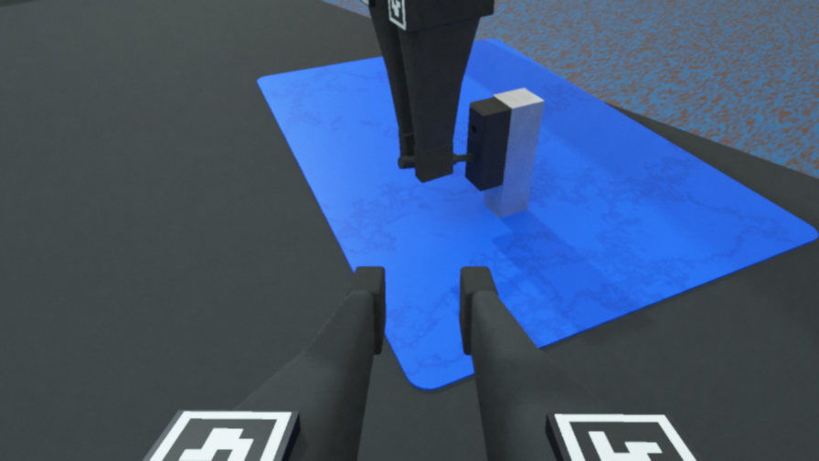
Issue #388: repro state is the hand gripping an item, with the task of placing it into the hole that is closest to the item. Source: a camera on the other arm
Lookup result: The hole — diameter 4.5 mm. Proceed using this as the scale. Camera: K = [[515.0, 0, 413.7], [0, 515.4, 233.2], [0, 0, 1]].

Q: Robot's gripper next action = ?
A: Swing the item's rear end 9° down in the image and 6° away from the camera, pivoting on its leading end. Move the item 1 mm away from the camera. Then slide it straight in.
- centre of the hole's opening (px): (472, 157)
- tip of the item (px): (472, 157)
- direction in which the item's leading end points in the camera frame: [0.89, -0.13, 0.45]
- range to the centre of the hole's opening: 30.0 cm
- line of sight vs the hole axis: 62°
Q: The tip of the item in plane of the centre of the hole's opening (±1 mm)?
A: yes
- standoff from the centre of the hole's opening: 1 mm
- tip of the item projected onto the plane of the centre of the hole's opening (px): (473, 157)
